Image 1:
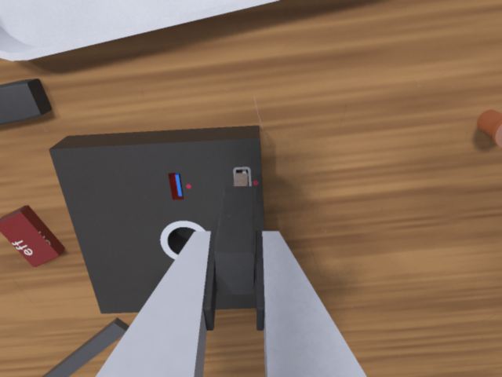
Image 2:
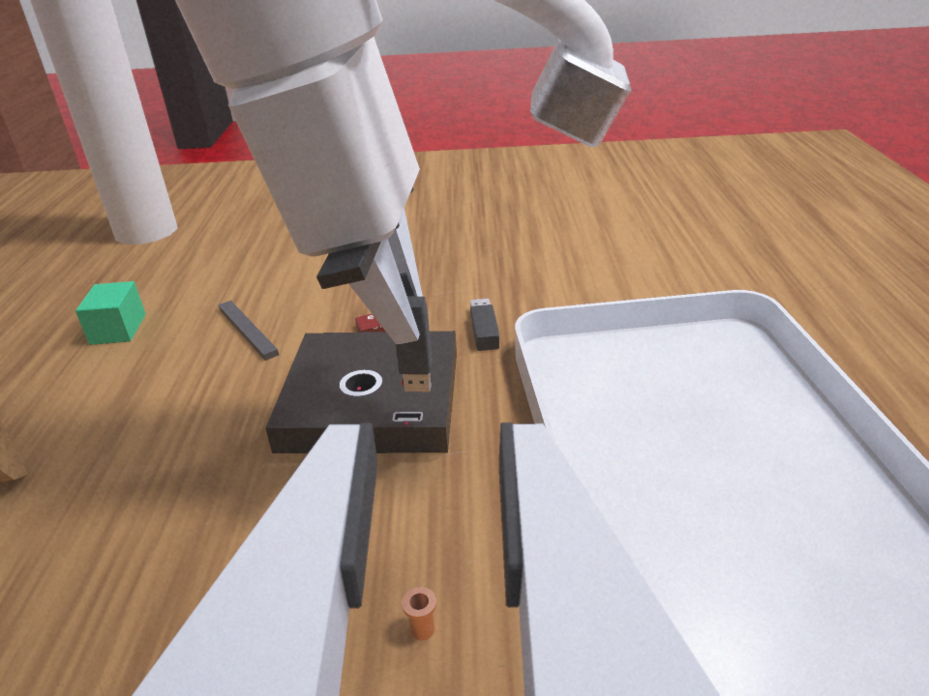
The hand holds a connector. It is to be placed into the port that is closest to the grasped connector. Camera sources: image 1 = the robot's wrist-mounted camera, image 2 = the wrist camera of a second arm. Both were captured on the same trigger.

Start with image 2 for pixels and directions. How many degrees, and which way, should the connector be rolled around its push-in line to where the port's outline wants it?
3° counterclockwise.
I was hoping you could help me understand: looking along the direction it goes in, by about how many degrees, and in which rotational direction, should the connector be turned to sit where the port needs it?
3° counterclockwise
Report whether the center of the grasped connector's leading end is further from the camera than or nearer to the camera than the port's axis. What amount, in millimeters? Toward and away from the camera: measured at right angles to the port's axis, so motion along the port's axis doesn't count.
nearer, 2 mm
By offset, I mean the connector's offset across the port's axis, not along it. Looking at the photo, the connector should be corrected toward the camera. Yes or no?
No
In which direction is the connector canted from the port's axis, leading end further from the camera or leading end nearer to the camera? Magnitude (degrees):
0°
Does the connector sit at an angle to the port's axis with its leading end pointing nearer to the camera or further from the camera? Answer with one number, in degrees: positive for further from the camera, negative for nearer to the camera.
0
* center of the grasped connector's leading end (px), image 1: (241, 188)
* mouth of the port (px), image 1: (242, 183)
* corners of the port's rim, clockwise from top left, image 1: (235, 169), (247, 168), (249, 196), (237, 197)
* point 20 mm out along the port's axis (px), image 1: (241, 207)
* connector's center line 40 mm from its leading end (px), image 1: (236, 255)
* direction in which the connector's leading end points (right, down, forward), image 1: [0.01, -0.45, 0.89]
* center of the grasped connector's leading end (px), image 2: (417, 389)
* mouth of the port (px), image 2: (407, 416)
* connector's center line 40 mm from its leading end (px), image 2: (410, 316)
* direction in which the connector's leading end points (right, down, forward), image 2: [0.05, 0.83, 0.56]
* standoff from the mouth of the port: 17 mm
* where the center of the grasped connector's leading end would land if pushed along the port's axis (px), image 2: (420, 417)
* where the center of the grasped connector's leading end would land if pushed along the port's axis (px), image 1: (243, 168)
